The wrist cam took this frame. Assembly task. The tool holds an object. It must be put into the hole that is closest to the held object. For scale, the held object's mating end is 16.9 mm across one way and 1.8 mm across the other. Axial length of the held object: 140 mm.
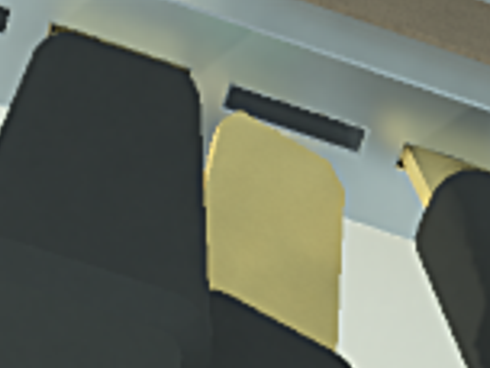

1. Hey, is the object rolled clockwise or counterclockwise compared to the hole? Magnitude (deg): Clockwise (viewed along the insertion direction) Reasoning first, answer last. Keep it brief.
Across its tip, its midline runs from [238, 113] to [327, 164]
Matched to the hole, that would run from [234, 121] to [331, 156]
So it's rolled about 10° clockwise
Answer: Clockwise, 10°

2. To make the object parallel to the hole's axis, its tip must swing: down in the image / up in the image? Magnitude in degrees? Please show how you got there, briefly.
Tip at [282, 139]
50 mm back along its center line: [258, 315]
If it were straight, that would be at [311, 262]
The difference has a component of 56.6 px down in the image
At about 10.41 px/mm, that's 56.6 / 10.41 = 5.4 mm
Its rear end leans asin(5.4 / 50) = 6° that way, so its tip points up in the image
Answer: Down, 6°

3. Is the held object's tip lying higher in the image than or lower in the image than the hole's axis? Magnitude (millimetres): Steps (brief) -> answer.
Tip at [282, 139], hole at [295, 119]
Gap along the axis ≈ 5.5 mm
Pushed straight in, it lands at [280, 128]
Its miss has a component of 9.8 px down in the image
Scale that way ≈ 8.54 px/mm
Offset = 9.8 / 8.54 = 1.1 mm
Answer: Lower, 1.1 mm

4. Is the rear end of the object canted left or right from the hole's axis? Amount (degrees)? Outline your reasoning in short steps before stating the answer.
Tip at [282, 139]
50 mm back along its center line: [258, 315]
If it were straight, that would be at [311, 262]
The difference has a component of 47.2 px left
At about 10.41 px/mm, that's 47.2 / 10.41 = 4.5 mm
Its rear end leans asin(4.5 / 50) = 5° that way, so its tip points right
Answer: Left, 5°

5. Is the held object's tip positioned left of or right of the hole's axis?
Left
